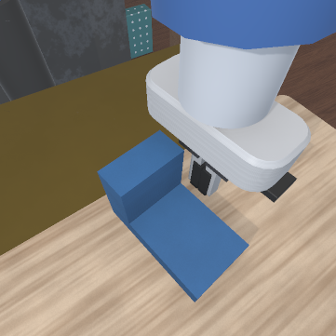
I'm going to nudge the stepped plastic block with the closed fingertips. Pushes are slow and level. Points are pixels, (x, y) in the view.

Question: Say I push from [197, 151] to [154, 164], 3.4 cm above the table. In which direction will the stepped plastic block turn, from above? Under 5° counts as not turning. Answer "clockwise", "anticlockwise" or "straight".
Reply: anticlockwise
